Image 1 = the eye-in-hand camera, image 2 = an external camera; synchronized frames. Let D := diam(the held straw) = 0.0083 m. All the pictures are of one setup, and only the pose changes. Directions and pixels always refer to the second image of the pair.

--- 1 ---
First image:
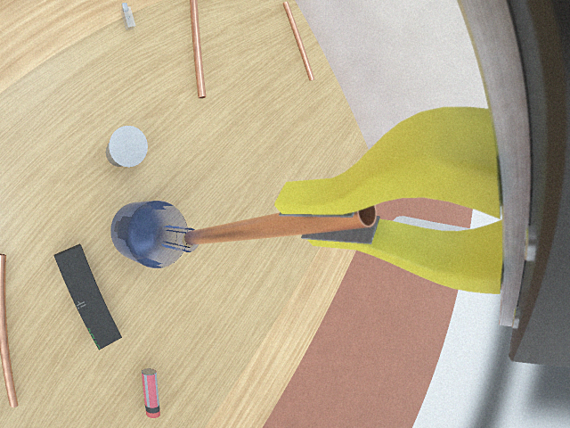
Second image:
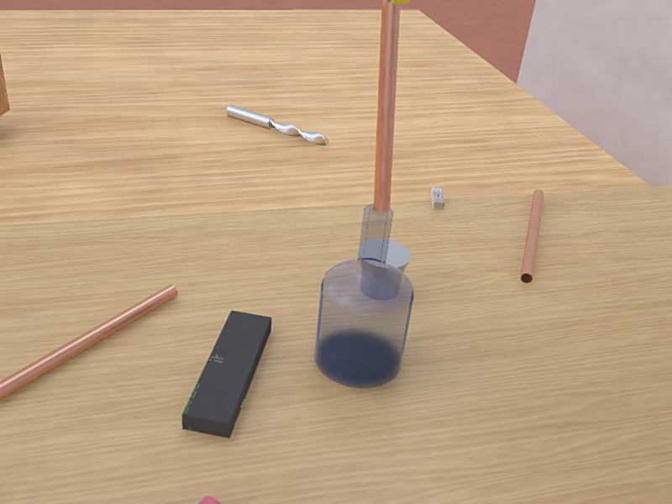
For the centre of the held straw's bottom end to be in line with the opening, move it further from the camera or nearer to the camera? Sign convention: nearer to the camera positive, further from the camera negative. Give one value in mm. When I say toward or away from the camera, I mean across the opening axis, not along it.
0.8
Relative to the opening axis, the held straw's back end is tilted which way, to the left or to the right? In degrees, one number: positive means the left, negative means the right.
5.2
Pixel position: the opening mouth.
(378, 211)
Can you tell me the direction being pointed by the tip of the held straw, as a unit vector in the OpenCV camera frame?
[-0.02, 0.92, 0.39]

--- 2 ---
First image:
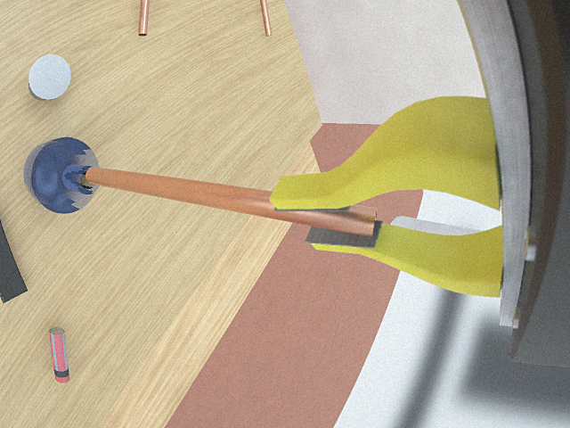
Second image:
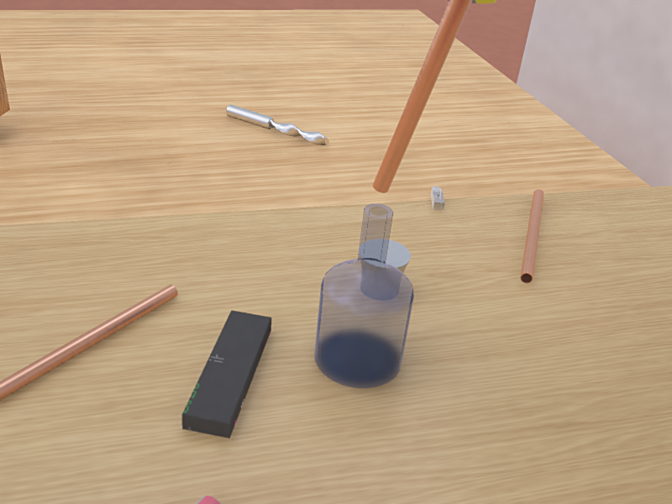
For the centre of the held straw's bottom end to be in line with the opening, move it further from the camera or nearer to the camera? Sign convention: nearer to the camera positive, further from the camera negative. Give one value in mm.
3.4
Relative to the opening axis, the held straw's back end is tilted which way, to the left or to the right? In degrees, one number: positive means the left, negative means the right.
-12.6
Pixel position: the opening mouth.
(378, 211)
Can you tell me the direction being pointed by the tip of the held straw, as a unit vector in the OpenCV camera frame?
[-0.29, 0.71, 0.64]

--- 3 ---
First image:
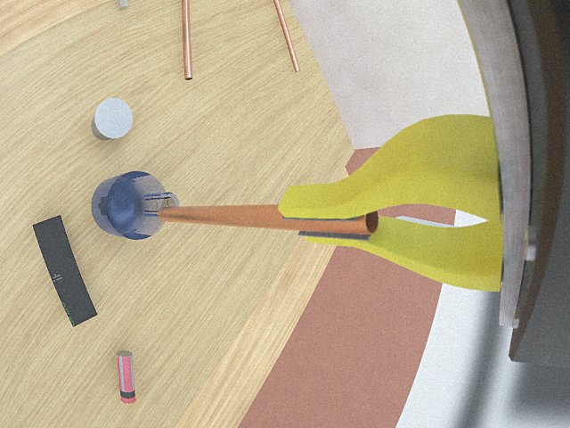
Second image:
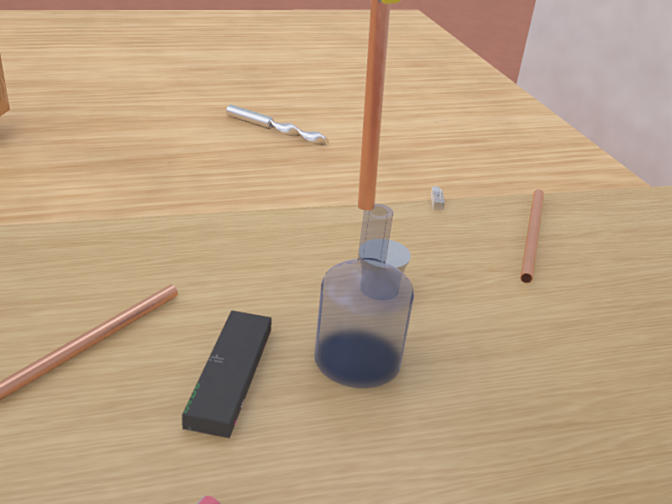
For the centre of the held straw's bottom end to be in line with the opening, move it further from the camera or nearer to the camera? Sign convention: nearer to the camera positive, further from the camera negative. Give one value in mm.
-3.2
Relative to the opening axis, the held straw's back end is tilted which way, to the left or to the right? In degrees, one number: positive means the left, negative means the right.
2.9
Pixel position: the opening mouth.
(378, 211)
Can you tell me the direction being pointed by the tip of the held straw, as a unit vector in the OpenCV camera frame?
[-0.04, 0.85, 0.52]

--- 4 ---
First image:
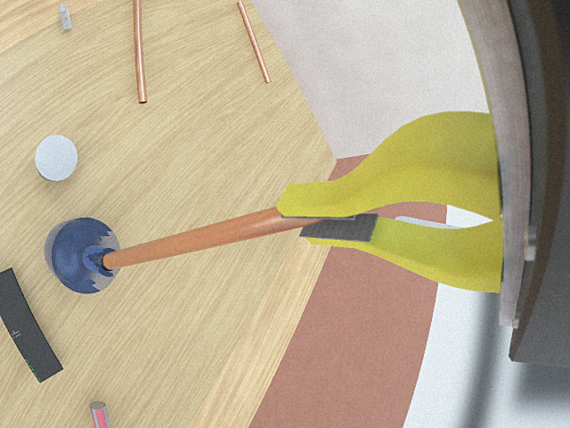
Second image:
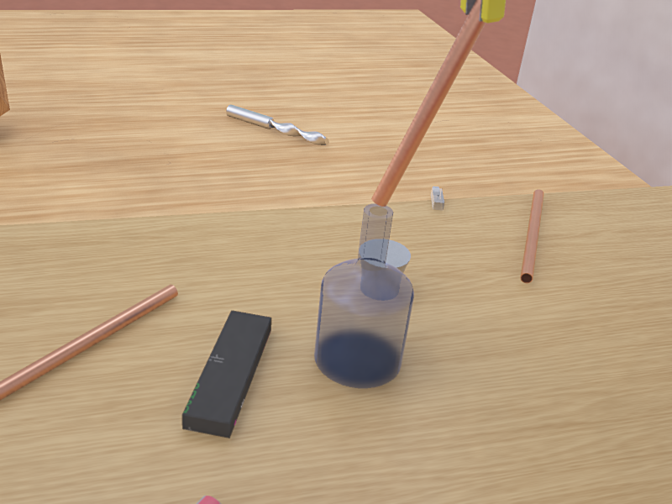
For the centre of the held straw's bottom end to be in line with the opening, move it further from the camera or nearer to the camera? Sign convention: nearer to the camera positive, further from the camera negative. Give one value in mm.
1.3
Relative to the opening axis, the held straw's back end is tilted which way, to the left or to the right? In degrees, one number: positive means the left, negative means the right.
-18.5
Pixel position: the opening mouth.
(378, 211)
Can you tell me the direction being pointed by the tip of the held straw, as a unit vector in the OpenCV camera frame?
[-0.41, 0.78, 0.47]
